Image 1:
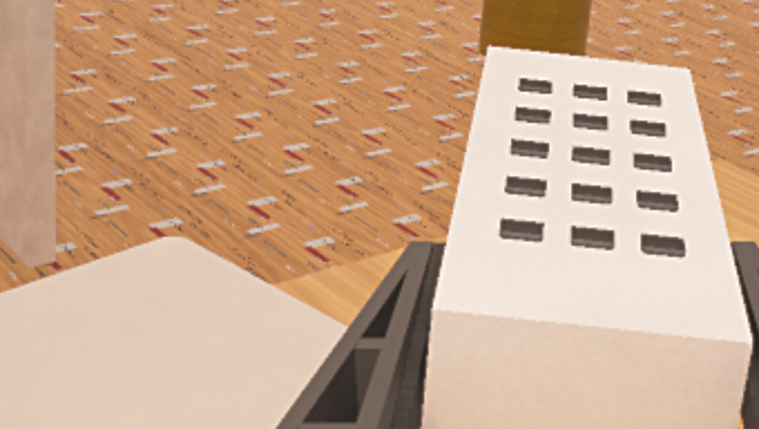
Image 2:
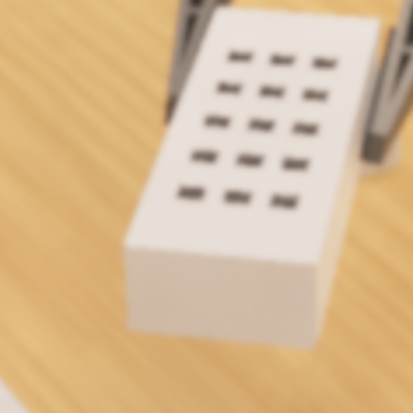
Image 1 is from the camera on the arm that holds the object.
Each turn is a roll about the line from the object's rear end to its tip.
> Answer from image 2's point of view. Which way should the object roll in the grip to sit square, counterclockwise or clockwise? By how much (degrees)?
7° clockwise
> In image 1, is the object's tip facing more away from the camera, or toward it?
Away
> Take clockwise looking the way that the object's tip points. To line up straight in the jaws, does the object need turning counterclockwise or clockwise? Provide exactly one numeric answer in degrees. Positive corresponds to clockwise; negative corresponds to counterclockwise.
-7
